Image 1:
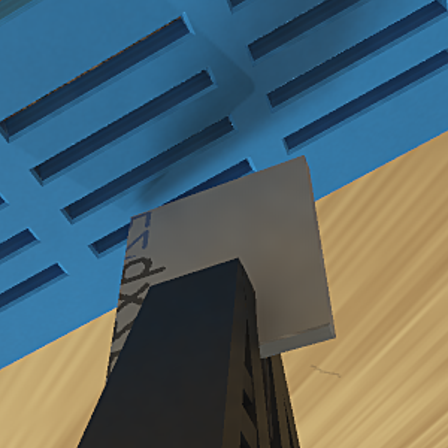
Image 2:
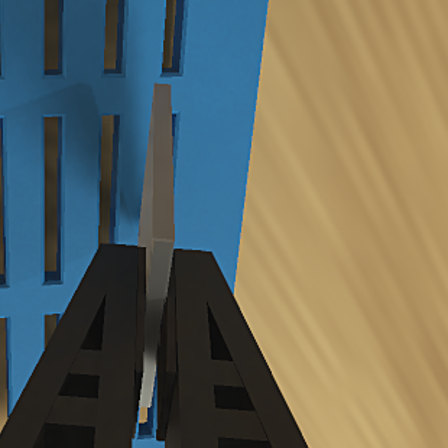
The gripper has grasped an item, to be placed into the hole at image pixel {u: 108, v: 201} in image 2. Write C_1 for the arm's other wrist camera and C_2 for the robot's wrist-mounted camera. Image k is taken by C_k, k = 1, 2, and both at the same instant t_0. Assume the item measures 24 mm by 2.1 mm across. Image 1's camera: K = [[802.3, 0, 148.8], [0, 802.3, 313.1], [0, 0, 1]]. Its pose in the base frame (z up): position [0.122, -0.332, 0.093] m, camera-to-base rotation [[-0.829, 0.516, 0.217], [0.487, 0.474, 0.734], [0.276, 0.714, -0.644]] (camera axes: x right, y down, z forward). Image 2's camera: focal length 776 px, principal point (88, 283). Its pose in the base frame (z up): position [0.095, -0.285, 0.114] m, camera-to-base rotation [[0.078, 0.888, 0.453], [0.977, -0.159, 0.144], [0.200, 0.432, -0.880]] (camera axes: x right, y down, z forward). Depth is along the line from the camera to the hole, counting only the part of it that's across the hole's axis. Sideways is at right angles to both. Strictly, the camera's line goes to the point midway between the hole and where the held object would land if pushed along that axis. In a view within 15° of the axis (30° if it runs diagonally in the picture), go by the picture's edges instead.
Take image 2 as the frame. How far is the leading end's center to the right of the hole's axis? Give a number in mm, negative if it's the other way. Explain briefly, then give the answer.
Leading end at (153, 165), hole at (108, 201)
Gap along the axis ≈ 4.6 mm
Pushed straight in, it lands at (144, 155)
Its miss has a component of 34.7 px to the right
Scale that way ≈ 6.92 px/mm
Offset = 34.7 / 6.92 = 5.0 mm
Answer: +5.0
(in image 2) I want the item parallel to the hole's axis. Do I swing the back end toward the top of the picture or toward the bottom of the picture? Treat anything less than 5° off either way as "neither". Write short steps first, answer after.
Leading end at (153, 165)
30 mm back along its center line: (151, 318)
If it were straight, that would be at (235, 255)
The difference has a component of 65.8 px toward the bottom of the picture
At about 8.75 px/mm, that's 65.8 / 8.75 = 7.5 mm
Its back end leans asin(7.5 / 30) = 14° that way, so its leading end points toward the top of the picture
Answer: up
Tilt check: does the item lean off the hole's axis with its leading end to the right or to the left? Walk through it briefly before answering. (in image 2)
Leading end at (153, 165)
30 mm back along its center line: (151, 318)
If it were straight, that would be at (235, 255)
The difference has a component of 73.3 px to the left
At about 9.36 px/mm, that's 73.3 / 9.36 = 7.8 mm
Its back end leans asin(7.8 / 30) = 15° that way, so its leading end points to the right
Answer: right
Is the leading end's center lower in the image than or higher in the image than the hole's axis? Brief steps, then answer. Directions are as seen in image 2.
Leading end at (153, 165), hole at (108, 201)
Gap along the axis ≈ 4.6 mm
Pushed straight in, it lands at (144, 155)
Its miss has a component of 43.3 px toward the top of the picture
Scale that way ≈ 6.81 px/mm
Offset = 43.3 / 6.81 = 6.4 mm
Answer: higher
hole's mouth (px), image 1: (149, 171)
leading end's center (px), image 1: (217, 192)
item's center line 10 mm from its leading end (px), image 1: (216, 237)
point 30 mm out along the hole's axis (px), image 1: (226, 340)
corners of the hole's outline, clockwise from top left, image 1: (63, 210), (229, 117), (235, 131), (72, 221)
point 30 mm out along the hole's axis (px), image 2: (170, 295)
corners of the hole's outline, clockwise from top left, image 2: (102, 116), (120, 115), (113, 278), (97, 279)
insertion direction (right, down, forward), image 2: [-0.20, -0.43, 0.88]
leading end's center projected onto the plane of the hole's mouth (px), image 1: (205, 171)
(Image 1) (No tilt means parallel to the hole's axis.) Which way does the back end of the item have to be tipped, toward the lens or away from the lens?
Away from the lens
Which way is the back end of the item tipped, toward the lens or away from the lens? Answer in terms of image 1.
Toward the lens
